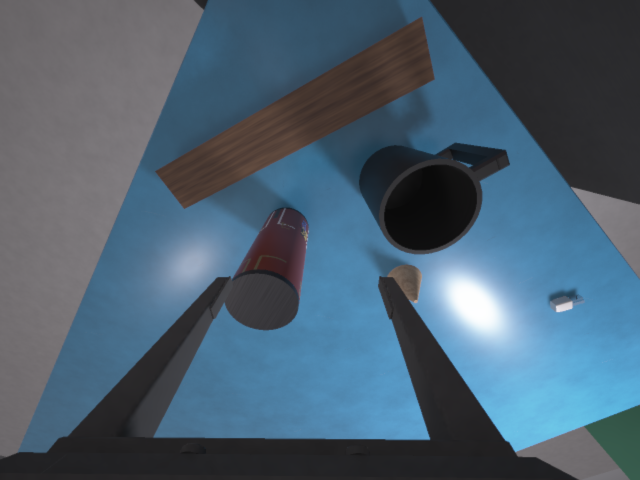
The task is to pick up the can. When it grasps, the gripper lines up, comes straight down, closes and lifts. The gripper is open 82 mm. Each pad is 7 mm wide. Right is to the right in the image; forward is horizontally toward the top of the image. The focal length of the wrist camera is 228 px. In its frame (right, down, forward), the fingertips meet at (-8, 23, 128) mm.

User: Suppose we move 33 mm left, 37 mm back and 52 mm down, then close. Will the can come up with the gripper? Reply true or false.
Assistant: true

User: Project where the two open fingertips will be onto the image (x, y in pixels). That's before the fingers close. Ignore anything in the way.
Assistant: (222, 278) and (320, 278)

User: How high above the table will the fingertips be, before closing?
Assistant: 103 mm

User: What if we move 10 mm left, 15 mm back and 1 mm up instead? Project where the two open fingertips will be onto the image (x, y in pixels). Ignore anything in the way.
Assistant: (219, 302) and (359, 302)

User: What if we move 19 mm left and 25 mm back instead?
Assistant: (209, 314) and (343, 314)

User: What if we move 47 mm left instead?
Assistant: (149, 280) and (295, 280)

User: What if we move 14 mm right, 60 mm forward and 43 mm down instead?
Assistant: (262, 157) and (397, 157)
